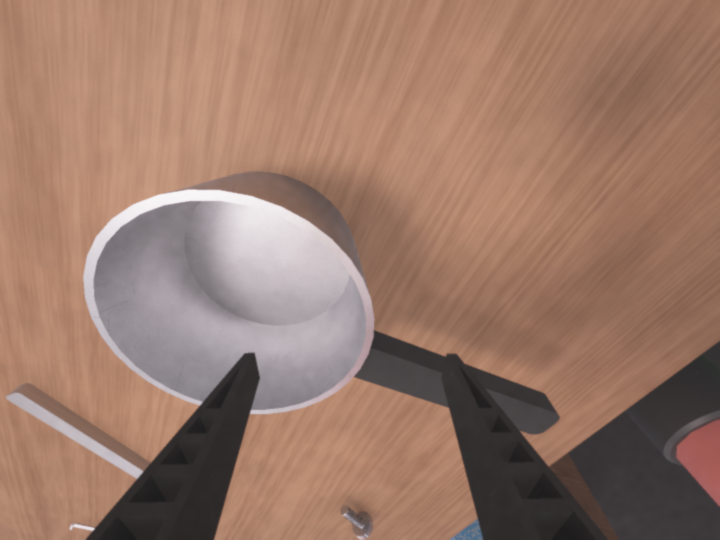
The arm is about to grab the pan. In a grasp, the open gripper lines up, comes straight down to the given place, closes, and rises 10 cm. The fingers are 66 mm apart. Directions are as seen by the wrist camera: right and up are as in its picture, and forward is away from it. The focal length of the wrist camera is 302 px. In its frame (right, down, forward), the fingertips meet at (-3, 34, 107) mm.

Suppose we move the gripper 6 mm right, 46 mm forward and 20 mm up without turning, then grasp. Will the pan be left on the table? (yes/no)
no

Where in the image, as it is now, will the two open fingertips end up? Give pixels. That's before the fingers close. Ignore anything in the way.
(300, 296) and (430, 297)
